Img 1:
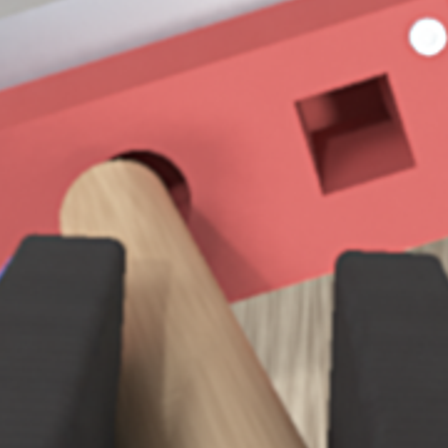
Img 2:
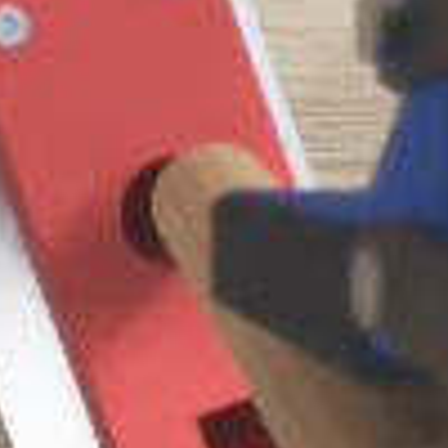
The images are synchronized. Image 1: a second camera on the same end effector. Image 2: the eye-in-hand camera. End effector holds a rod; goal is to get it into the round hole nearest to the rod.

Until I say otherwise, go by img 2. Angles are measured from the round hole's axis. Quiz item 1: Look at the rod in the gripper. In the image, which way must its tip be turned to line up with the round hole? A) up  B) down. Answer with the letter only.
B
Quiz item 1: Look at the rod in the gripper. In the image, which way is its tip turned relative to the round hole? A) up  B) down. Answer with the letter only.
A
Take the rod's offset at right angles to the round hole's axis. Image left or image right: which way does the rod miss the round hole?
Image right
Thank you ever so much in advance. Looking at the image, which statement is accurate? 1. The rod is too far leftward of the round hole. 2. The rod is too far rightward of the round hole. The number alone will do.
2
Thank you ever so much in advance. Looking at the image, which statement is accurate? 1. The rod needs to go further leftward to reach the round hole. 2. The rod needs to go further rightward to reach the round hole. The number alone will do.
1
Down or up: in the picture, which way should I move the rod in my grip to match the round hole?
down
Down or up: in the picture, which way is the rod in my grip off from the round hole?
up
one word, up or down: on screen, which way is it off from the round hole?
up
